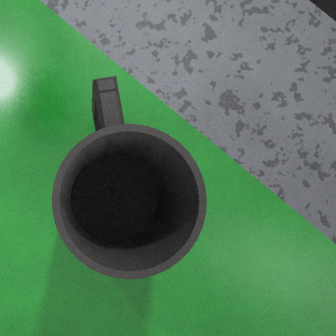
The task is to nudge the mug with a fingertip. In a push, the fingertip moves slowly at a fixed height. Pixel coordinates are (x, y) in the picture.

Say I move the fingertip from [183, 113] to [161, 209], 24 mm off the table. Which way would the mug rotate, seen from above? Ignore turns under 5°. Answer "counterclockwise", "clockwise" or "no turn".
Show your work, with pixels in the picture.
In the picture, it goes mostly down.
The center of mass is at [116, 188].
The push's line passes right of the center of mass.
Pushing down, right of the center of mass, turns it clockwise.
Answer: clockwise
